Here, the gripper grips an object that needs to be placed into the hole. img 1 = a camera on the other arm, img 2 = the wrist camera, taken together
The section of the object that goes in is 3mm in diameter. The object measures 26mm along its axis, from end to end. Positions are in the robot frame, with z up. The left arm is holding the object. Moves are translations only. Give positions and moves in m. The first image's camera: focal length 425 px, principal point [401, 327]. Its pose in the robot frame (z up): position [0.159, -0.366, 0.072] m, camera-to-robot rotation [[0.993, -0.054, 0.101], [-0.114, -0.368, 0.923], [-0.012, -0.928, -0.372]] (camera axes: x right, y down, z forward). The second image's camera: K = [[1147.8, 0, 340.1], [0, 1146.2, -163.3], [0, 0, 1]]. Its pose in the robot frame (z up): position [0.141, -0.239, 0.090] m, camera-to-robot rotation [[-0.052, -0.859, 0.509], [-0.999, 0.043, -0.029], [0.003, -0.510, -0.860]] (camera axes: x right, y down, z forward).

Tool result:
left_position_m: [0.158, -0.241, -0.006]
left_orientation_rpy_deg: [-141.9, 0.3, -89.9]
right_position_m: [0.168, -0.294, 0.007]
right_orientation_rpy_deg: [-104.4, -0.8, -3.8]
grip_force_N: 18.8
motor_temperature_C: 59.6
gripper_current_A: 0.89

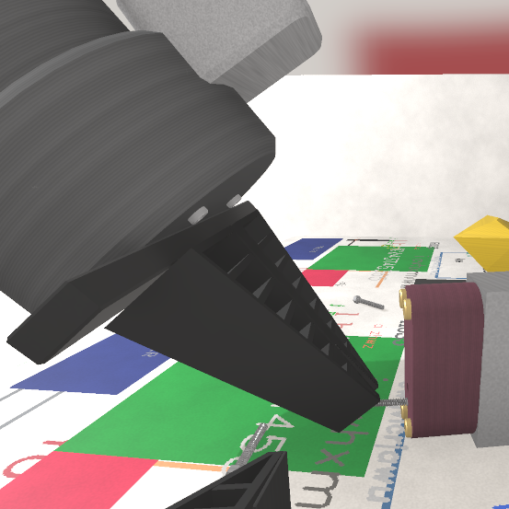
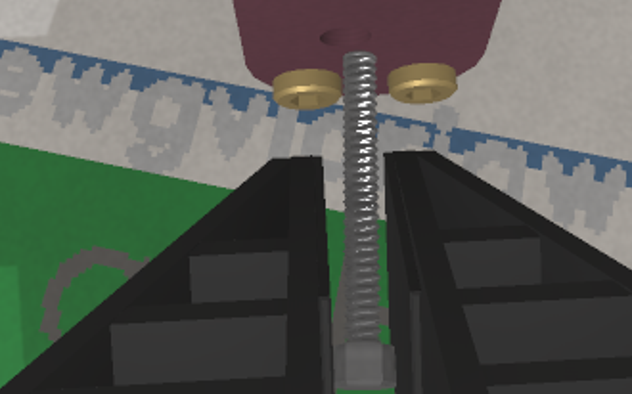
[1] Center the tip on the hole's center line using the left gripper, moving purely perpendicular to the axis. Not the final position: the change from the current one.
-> [0.000, 0.001, 0.004]

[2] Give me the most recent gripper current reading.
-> 0.89 A
